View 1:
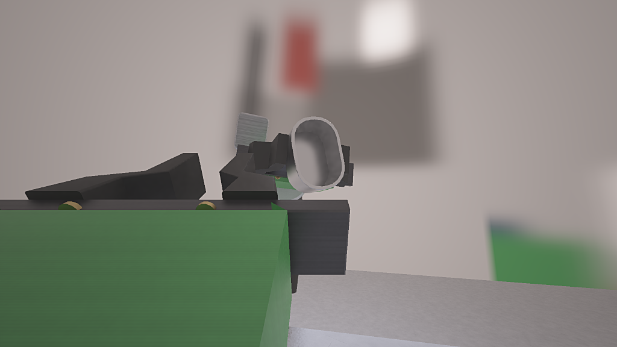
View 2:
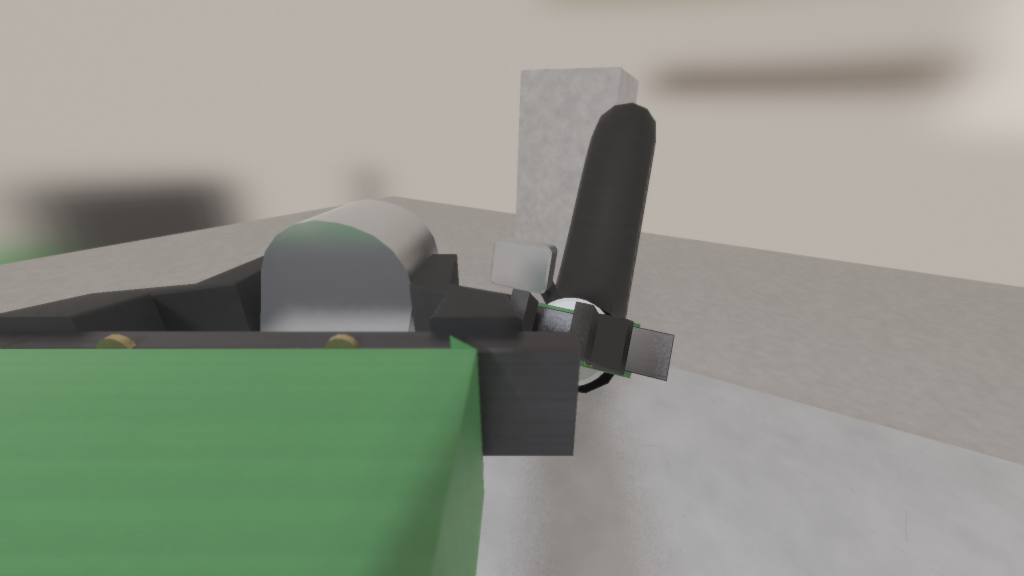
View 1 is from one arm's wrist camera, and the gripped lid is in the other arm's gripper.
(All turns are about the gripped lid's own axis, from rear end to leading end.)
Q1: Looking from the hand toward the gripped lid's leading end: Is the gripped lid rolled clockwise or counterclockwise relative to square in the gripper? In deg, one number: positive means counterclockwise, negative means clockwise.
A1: -16

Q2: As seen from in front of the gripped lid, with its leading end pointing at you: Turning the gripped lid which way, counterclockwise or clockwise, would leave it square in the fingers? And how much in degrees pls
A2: Clockwise, 16°

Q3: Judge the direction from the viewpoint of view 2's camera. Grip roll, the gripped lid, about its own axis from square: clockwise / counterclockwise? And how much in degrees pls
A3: Clockwise, 16°
